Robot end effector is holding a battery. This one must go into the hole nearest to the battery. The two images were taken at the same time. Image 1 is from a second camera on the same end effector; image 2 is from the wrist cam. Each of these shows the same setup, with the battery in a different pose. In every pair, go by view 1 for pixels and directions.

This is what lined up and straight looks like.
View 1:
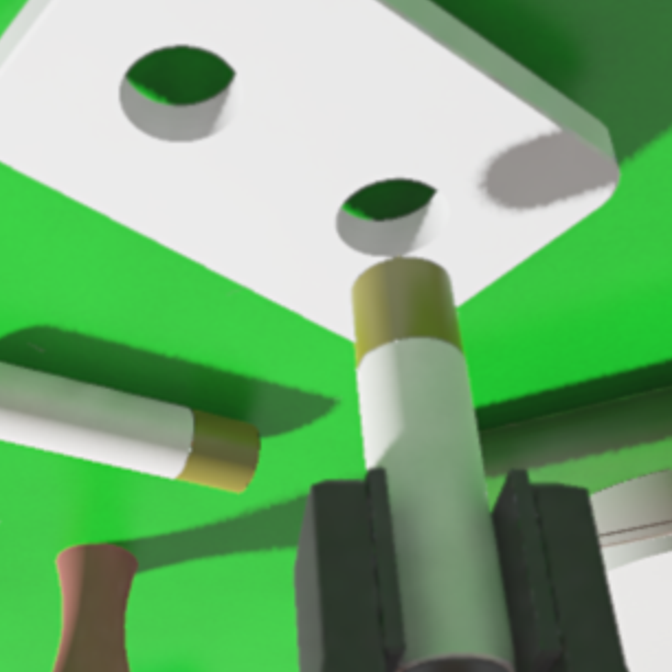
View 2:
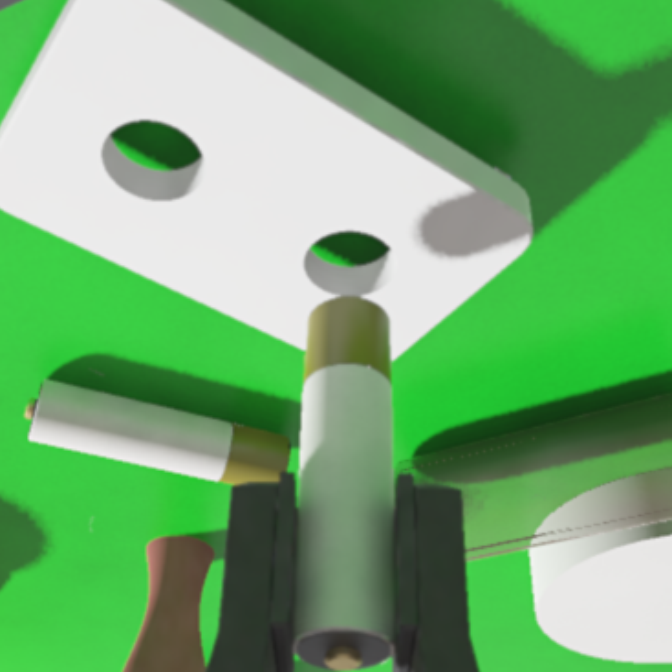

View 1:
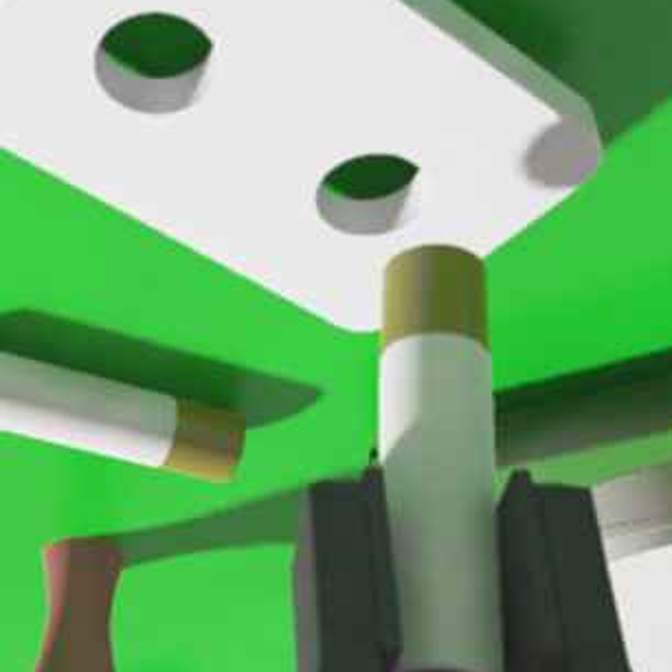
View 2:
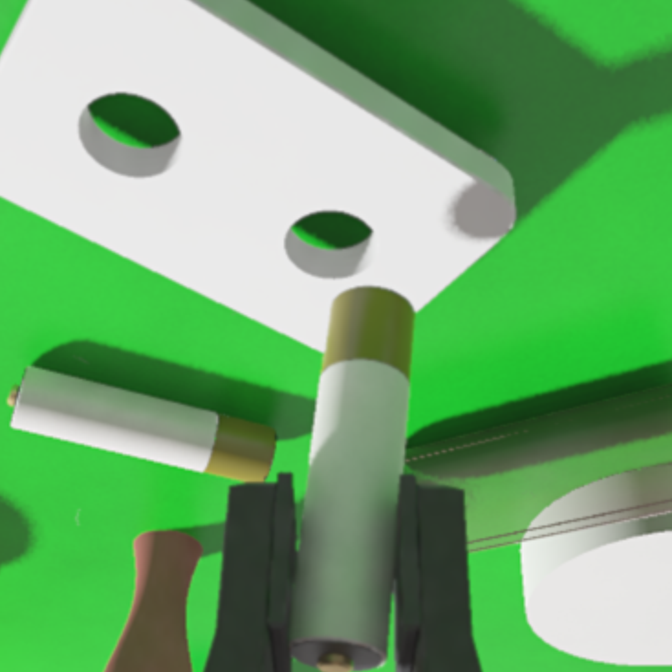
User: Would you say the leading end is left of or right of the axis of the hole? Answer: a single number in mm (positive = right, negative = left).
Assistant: 5.3
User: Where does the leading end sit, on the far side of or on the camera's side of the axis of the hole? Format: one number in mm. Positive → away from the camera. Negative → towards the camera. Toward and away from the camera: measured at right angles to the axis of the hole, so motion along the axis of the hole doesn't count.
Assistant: 1.5
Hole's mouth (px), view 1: (371, 196)
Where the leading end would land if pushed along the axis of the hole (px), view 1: (423, 197)

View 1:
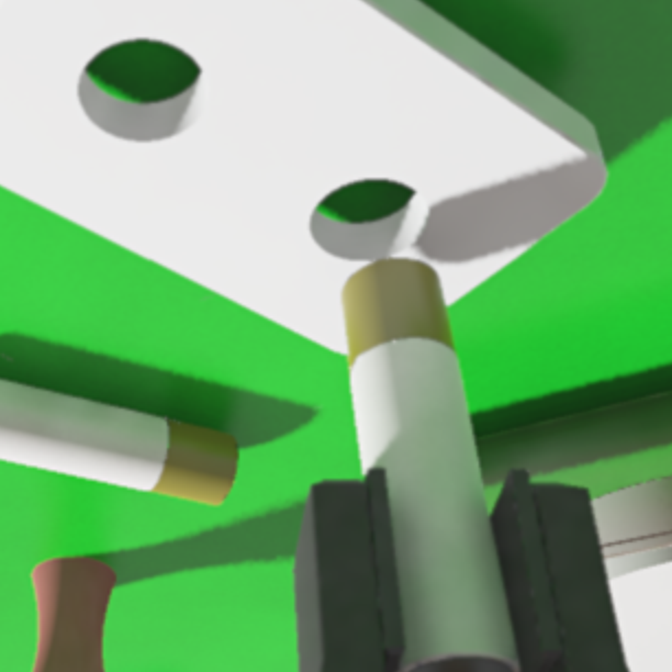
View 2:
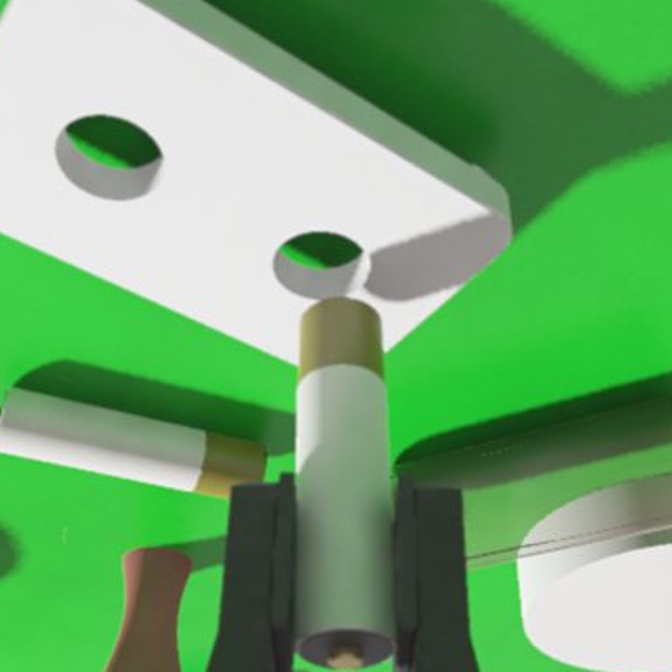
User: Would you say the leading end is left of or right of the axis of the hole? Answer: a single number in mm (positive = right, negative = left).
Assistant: 1.4
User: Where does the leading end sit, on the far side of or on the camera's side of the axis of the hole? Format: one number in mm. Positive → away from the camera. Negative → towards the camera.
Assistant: 5.1
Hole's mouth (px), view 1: (368, 221)
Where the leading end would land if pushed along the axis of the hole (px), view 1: (385, 252)

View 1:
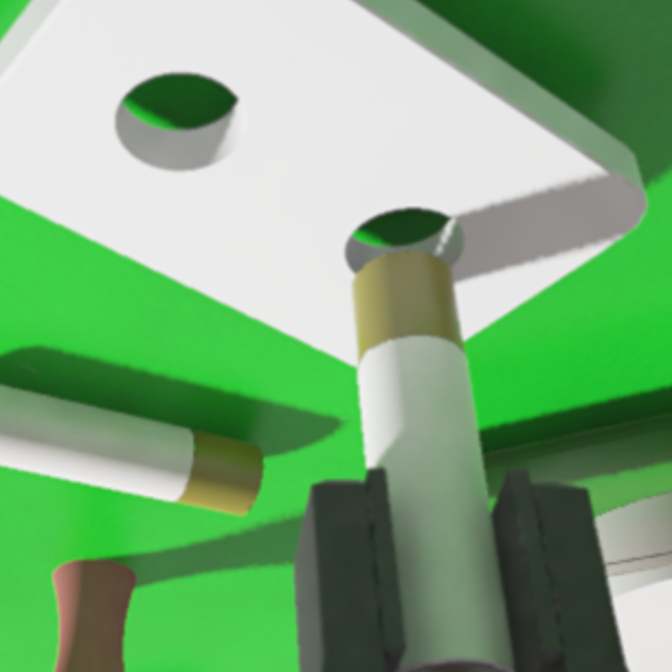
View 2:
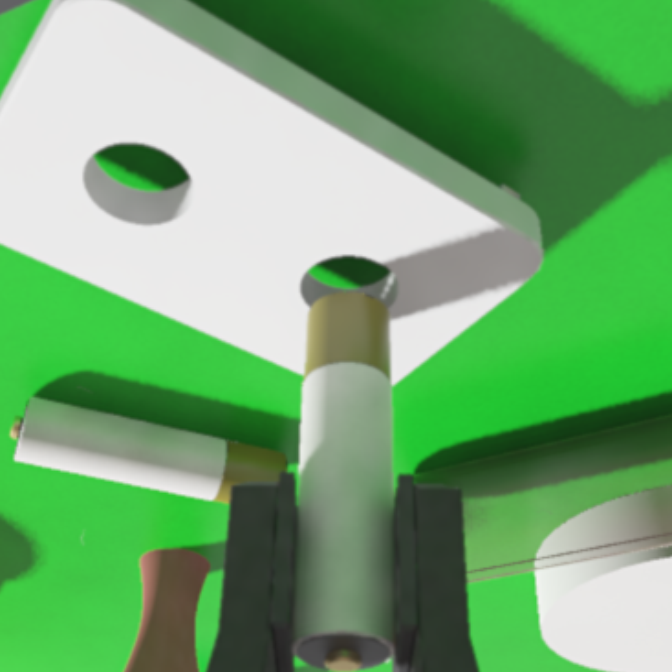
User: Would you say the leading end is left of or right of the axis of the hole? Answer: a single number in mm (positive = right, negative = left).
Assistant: -0.6
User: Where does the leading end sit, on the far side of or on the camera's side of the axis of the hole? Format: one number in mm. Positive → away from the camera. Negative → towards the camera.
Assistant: 2.7
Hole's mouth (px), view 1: (403, 248)
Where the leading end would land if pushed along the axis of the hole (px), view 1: (399, 266)

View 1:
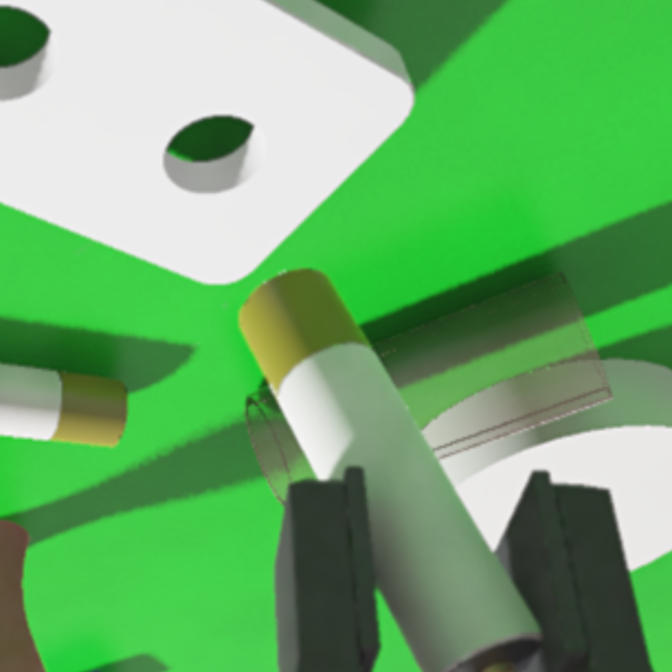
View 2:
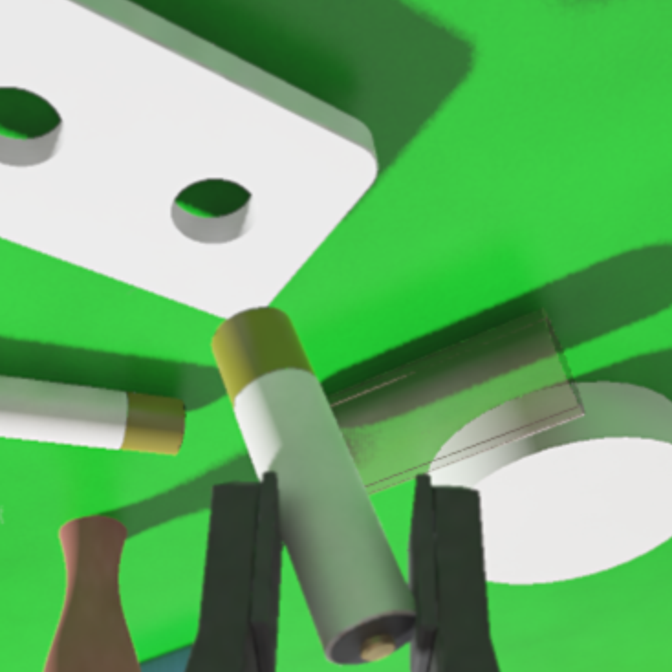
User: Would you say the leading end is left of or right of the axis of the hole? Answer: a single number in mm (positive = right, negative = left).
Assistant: 3.6
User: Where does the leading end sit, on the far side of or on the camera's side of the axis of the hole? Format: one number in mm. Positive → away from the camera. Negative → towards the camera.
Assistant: -0.6
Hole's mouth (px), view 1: (214, 155)
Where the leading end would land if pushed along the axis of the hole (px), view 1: (243, 143)

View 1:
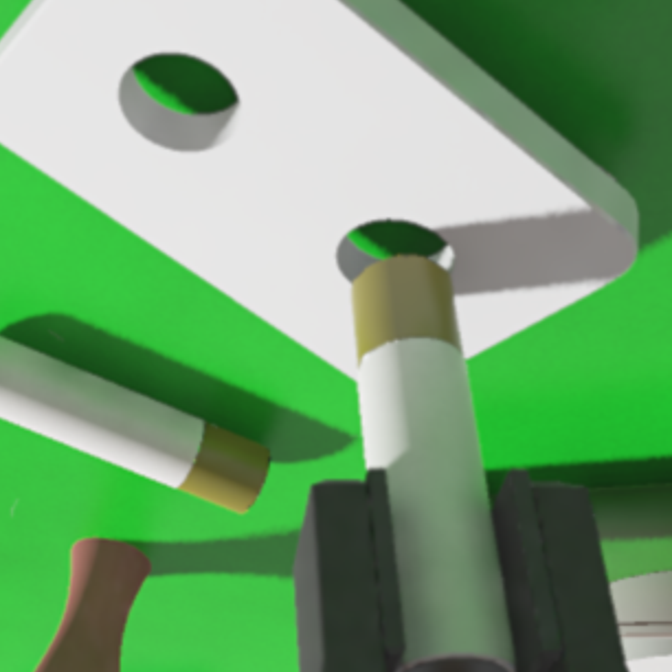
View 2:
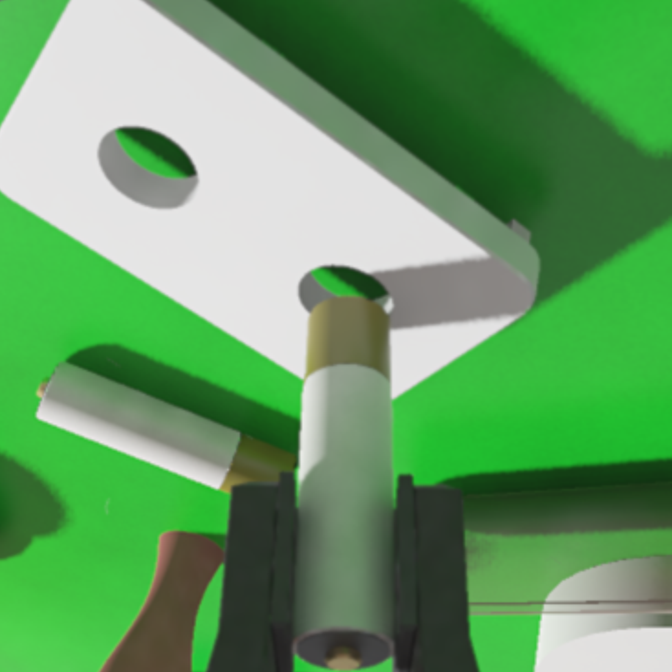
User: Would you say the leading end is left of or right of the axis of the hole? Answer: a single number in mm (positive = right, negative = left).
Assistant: 1.1
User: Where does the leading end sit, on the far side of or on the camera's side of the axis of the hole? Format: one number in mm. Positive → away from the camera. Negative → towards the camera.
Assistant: 1.1
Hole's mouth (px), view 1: (393, 260)
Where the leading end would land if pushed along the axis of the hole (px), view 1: (403, 269)
